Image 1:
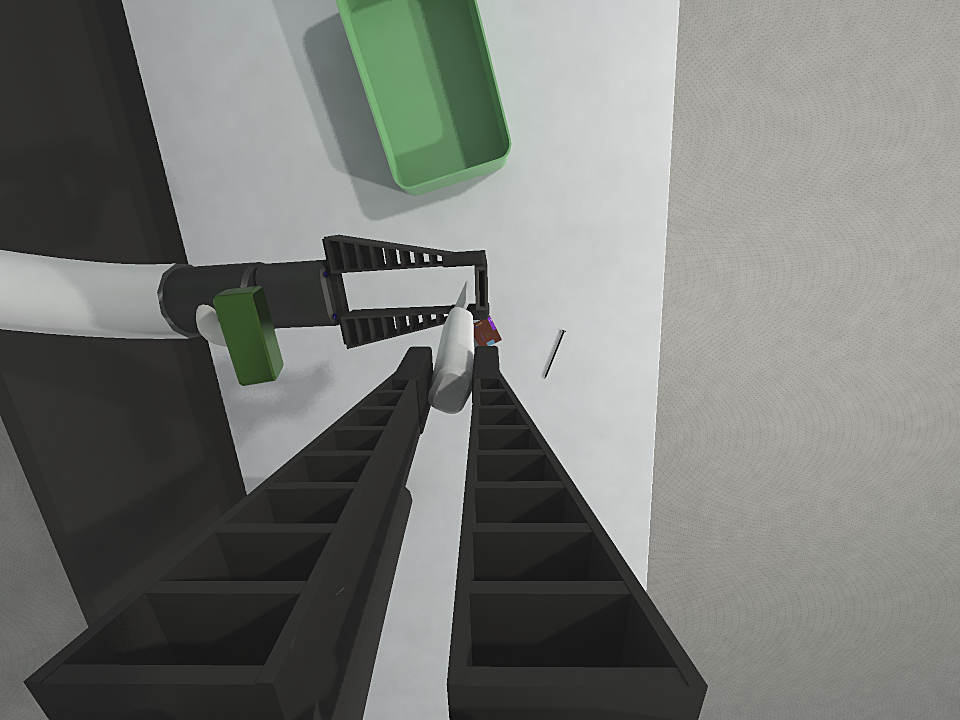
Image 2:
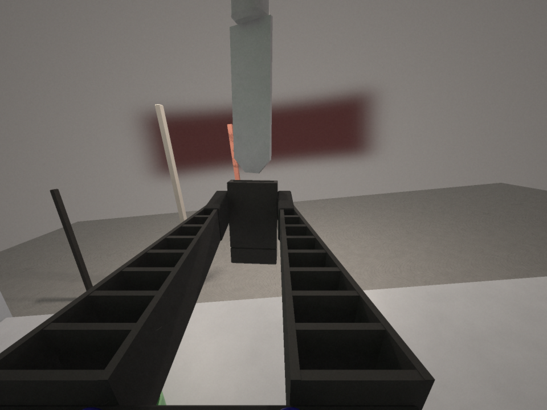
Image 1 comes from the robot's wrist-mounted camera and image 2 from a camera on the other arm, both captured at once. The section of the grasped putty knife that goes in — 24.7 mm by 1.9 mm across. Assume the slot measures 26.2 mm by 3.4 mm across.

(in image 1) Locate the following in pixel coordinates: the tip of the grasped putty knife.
[460, 294]
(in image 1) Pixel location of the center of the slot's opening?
[481, 289]
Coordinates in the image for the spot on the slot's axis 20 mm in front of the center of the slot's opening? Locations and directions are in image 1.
[481, 294]
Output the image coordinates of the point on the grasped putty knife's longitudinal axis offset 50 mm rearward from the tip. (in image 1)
[459, 311]
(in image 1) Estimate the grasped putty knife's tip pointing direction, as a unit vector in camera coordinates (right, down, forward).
[-0.03, -0.37, 0.93]
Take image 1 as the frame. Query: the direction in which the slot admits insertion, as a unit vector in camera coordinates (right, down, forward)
[0.00, -0.37, 0.93]
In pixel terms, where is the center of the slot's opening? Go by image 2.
[252, 181]
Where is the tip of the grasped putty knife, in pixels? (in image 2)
[252, 172]
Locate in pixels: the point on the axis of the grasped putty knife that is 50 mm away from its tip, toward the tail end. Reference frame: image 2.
[250, 77]
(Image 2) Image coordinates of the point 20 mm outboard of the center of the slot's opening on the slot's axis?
[252, 149]
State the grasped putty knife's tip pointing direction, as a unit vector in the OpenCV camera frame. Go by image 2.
[-0.01, 0.97, 0.26]
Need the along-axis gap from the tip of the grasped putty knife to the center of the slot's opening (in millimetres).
8 mm
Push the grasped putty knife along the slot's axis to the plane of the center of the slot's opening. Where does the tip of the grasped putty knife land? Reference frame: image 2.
[252, 185]
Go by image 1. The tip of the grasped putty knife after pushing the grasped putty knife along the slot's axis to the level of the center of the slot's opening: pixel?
[461, 292]
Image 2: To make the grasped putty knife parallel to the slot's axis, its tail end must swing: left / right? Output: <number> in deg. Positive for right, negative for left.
-1
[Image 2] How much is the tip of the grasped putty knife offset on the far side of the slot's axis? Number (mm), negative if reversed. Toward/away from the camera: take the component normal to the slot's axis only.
-15
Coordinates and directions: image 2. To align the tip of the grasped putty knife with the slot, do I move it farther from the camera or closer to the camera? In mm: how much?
farther, 15 mm
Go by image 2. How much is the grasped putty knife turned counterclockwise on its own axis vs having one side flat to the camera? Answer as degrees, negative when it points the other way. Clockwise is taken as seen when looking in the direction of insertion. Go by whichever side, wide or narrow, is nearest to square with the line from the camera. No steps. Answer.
-35
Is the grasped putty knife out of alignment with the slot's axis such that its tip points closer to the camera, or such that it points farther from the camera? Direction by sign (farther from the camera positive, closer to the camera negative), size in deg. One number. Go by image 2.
-1
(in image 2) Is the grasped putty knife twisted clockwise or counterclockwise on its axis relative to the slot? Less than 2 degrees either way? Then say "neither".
clockwise
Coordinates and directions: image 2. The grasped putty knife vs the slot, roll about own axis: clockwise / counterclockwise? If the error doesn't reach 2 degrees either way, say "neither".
clockwise
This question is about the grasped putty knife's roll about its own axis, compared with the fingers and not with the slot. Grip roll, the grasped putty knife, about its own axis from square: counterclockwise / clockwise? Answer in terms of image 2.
clockwise
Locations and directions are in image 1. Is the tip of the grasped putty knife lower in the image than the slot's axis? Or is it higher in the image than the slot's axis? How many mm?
lower, 2 mm
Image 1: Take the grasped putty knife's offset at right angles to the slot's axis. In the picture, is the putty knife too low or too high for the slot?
It's too low in the picture.
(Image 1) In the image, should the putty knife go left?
No
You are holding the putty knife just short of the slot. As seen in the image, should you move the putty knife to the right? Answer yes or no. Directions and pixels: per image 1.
Yes
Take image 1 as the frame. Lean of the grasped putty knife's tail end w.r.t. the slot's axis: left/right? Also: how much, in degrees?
right, 1 degree
